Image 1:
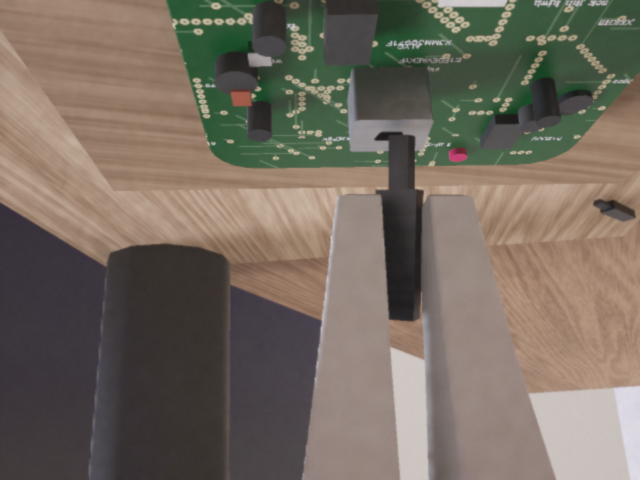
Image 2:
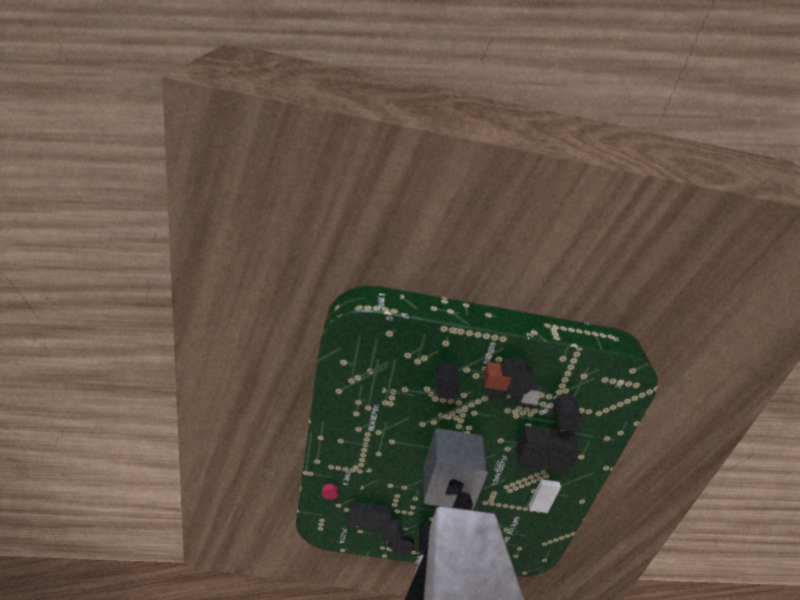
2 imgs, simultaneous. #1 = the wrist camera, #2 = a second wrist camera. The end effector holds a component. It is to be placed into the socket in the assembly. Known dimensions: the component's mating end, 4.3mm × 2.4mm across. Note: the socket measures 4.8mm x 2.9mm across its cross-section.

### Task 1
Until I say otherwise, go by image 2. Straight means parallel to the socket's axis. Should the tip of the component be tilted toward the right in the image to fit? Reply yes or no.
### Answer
no

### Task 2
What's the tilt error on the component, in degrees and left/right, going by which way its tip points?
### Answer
20° right

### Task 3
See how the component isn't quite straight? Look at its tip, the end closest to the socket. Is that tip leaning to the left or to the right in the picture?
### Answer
Right

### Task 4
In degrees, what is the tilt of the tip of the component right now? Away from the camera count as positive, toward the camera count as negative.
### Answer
+7°

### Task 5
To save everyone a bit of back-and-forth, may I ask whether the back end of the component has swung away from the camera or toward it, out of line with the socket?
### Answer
Toward

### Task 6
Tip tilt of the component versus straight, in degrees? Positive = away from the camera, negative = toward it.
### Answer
+7°

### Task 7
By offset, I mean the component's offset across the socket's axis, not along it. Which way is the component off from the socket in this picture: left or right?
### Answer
right

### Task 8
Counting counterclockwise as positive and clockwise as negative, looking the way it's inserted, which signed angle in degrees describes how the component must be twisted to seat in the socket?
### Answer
-27°

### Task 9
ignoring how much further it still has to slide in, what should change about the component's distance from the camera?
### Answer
make it closer
